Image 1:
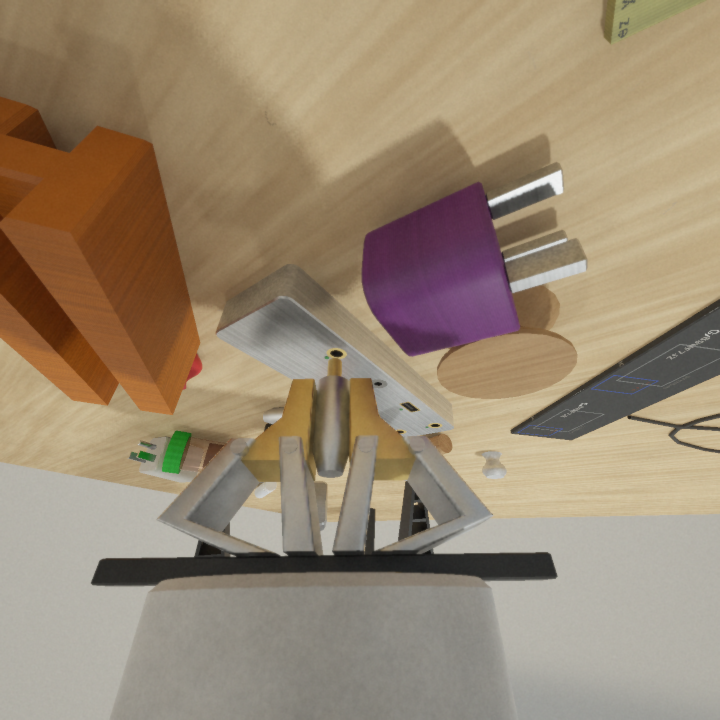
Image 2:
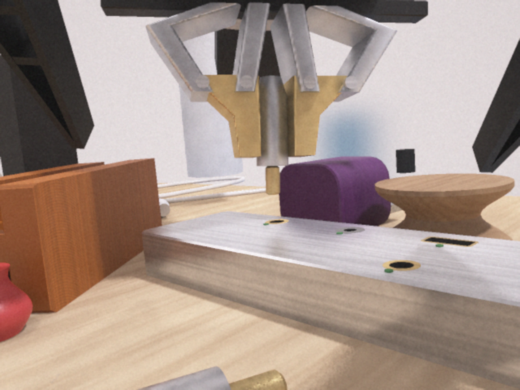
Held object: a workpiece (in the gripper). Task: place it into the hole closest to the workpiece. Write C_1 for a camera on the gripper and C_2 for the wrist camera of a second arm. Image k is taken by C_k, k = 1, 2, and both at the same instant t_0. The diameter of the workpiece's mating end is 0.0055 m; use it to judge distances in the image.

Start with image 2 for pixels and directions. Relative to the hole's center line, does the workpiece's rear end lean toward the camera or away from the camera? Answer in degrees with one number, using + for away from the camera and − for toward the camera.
5
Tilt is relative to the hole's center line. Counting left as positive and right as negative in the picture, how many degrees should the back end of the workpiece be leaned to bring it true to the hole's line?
3°
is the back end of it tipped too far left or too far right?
right
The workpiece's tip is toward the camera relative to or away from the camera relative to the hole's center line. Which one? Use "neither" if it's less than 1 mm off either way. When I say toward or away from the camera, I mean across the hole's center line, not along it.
away
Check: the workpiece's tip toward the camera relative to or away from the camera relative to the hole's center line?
away
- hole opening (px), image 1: (336, 353)
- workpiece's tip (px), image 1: (335, 360)
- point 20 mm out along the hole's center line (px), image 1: (331, 395)
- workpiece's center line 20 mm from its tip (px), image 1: (333, 405)
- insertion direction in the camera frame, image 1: [0.06, -0.85, 0.53]
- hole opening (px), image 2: (276, 221)
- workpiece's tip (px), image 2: (272, 194)
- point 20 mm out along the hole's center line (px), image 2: (272, 167)
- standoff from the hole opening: 9 mm
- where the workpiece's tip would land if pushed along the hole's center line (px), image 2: (274, 217)
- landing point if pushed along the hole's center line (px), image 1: (337, 342)
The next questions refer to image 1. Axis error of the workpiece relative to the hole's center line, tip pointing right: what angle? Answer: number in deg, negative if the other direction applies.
-3
